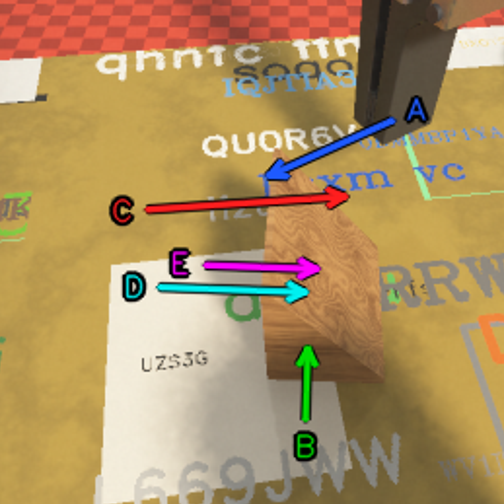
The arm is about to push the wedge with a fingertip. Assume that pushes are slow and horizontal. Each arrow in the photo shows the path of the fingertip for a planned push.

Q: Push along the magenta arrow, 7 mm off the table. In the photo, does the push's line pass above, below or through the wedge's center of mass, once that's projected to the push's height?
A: Above it

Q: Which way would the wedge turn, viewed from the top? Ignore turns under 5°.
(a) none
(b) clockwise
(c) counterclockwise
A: b
